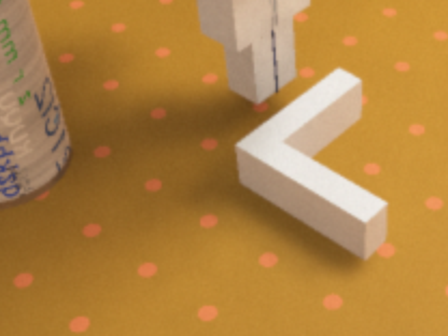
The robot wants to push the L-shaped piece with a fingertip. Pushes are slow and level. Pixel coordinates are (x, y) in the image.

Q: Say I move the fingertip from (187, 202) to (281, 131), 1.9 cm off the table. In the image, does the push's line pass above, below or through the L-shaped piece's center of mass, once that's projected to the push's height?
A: Above it

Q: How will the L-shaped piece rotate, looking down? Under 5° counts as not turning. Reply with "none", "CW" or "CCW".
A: CW
